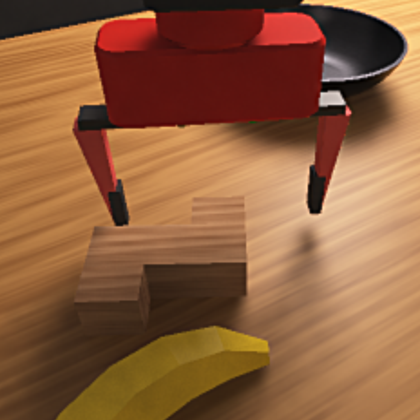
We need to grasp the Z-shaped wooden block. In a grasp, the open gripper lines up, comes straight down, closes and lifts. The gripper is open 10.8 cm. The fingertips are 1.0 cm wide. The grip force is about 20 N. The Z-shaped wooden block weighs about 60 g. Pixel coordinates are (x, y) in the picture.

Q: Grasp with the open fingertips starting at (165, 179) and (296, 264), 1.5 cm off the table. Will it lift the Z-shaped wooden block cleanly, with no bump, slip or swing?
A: No.
